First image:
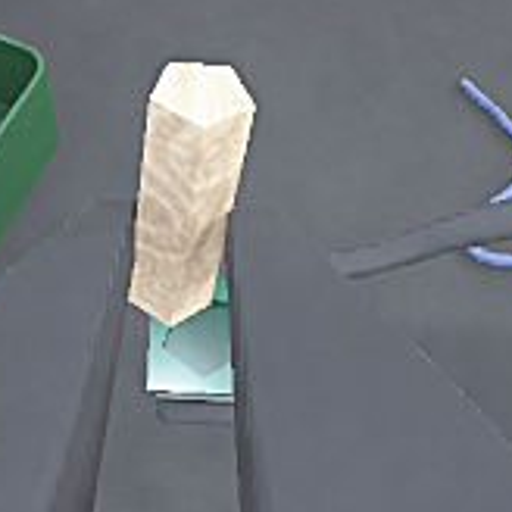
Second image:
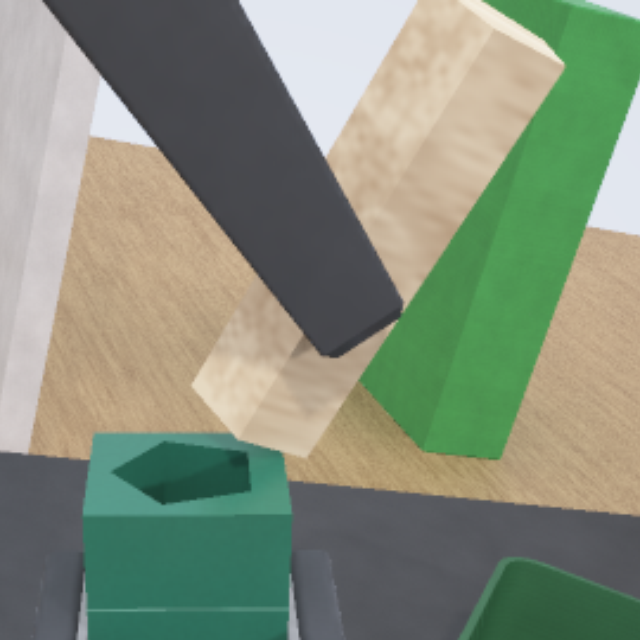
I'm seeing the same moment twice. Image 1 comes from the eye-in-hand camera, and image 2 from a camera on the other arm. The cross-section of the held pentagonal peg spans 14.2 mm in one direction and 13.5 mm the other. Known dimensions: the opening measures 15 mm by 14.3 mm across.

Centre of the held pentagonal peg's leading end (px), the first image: (169, 291)
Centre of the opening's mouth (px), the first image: (204, 335)
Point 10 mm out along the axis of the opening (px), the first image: (207, 329)
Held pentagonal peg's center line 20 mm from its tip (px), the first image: (181, 214)
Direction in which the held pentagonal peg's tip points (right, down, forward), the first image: [-0.13, 0.68, 0.72]
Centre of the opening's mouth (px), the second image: (187, 471)
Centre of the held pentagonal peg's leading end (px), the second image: (253, 414)
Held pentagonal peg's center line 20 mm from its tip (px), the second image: (353, 254)
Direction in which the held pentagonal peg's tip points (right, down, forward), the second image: [-0.47, 0.73, 0.50]
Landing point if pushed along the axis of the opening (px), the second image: (252, 444)
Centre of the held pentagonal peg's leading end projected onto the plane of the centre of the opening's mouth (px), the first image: (169, 294)

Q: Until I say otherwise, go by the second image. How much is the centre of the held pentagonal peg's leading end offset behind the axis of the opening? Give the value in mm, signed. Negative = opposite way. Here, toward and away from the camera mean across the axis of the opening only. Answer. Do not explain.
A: +6.8

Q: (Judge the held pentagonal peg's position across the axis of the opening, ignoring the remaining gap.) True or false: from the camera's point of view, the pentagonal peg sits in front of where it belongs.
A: False

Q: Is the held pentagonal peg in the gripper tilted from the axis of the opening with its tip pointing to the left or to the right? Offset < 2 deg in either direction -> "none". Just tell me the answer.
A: Left

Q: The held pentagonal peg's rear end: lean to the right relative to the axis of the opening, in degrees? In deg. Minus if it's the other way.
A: +28.2

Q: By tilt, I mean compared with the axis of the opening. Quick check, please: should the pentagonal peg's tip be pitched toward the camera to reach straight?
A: Yes

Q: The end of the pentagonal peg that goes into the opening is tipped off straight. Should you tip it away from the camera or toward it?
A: toward

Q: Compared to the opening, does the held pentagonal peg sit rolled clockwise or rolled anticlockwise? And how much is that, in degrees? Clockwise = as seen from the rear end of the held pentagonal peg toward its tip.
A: Anticlockwise, 2.4 deg
